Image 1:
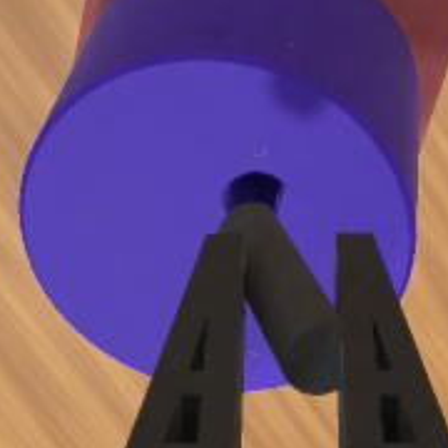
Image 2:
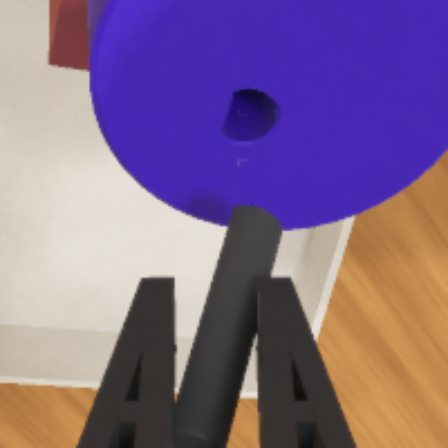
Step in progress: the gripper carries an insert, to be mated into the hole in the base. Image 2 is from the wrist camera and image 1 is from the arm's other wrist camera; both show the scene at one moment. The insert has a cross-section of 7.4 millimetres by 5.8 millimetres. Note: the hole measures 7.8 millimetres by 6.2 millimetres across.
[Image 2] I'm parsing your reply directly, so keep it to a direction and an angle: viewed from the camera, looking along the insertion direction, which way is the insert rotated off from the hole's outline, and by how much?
counterclockwise 14°

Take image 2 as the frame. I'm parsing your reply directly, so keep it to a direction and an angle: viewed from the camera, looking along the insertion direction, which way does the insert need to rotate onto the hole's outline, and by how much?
clockwise 14°

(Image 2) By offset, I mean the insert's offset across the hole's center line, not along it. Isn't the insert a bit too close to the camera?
No

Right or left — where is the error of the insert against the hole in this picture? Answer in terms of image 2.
Left

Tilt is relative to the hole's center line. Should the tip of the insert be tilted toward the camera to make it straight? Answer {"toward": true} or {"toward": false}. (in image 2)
{"toward": false}

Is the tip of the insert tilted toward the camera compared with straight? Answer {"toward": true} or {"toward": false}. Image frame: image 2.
{"toward": true}

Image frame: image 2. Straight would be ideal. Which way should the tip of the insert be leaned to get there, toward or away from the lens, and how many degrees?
Away from the lens, 8°

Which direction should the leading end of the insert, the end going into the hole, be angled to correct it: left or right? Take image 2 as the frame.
left
